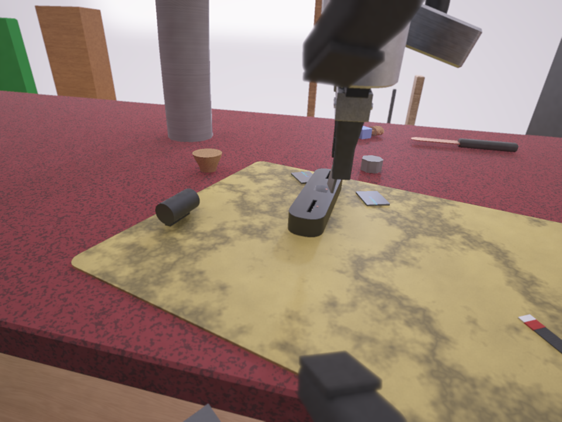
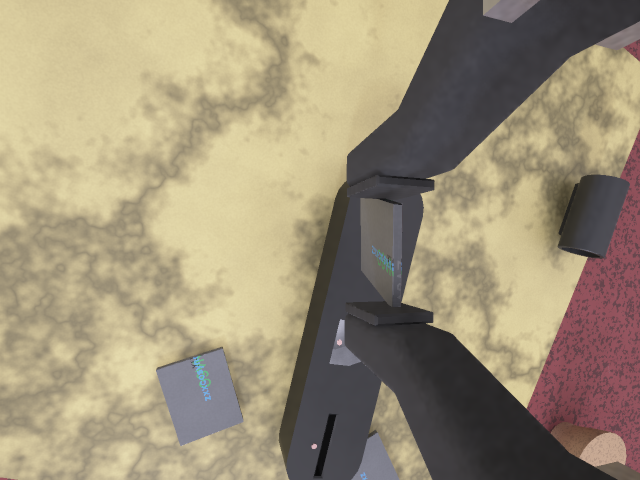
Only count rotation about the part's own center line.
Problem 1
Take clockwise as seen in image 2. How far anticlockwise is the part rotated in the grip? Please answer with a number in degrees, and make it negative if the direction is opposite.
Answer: 4
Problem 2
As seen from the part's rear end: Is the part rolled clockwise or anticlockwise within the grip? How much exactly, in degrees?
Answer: anticlockwise, 4°
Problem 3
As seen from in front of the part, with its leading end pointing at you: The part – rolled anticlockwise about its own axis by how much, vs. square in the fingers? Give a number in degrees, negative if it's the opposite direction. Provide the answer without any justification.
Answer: -4
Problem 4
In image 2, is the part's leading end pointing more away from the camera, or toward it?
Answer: away
